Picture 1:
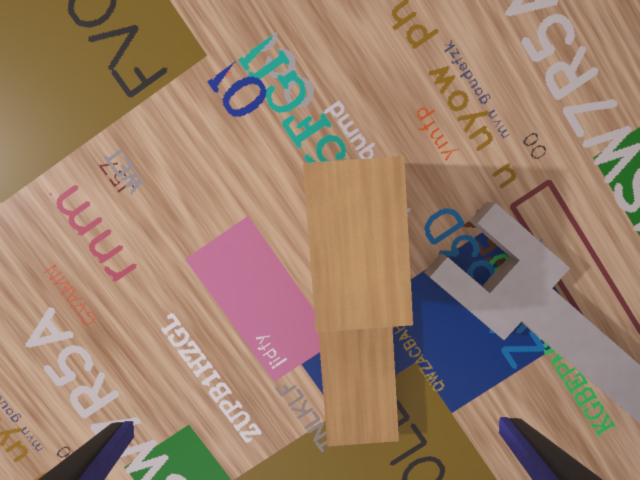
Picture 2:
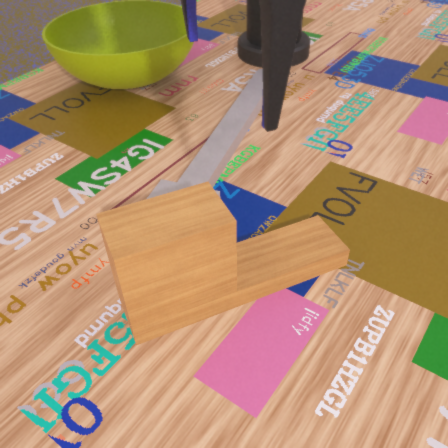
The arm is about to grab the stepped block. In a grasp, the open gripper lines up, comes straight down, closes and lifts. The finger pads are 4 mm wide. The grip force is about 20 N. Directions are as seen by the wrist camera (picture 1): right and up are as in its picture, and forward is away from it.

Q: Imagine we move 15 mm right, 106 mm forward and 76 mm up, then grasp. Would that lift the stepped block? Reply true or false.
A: true

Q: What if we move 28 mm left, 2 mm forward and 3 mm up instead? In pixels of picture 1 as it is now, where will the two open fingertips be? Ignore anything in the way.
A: (18, 413) and (377, 410)

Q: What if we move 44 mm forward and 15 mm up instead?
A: (187, 328) and (447, 326)

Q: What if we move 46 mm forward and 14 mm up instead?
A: (188, 328) and (446, 326)

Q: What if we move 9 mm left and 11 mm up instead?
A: (96, 380) and (460, 377)
